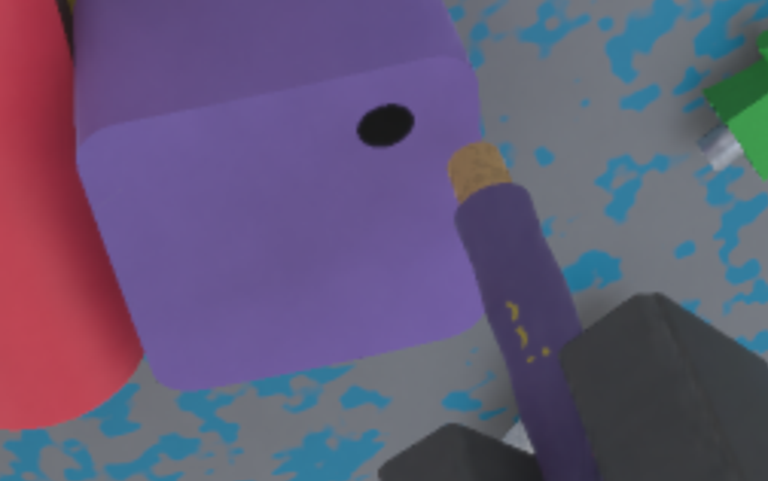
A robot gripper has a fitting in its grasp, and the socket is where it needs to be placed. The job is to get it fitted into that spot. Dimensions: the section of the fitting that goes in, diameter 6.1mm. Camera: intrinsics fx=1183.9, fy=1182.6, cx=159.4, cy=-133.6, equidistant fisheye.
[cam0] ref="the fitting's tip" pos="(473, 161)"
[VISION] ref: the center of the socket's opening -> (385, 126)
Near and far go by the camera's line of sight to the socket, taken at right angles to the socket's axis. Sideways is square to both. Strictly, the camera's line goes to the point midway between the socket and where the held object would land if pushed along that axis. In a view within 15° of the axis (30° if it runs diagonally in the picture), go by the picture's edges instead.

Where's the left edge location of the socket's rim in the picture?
(357, 136)
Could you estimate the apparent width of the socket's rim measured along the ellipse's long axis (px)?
59
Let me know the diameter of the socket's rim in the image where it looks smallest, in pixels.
42
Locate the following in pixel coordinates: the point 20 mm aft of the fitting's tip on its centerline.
(527, 303)
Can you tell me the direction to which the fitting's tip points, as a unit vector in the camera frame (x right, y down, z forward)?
[-0.07, -0.50, 0.86]
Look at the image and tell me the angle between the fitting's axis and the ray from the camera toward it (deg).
48
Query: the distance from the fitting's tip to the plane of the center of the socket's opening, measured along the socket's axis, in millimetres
5.5
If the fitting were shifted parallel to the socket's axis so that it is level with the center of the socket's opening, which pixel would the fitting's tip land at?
(460, 127)
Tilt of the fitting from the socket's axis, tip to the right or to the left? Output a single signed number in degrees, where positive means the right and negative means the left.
0
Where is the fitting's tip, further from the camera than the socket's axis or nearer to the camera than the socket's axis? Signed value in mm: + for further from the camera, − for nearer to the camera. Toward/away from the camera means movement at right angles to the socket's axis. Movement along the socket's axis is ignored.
+4.4
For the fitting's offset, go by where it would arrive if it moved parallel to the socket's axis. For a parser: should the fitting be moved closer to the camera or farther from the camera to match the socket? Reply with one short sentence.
It should be moved closer to the camera.
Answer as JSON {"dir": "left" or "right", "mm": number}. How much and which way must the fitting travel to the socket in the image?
{"dir": "left", "mm": 7.6}
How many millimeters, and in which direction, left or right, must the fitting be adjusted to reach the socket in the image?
7.6 mm, left
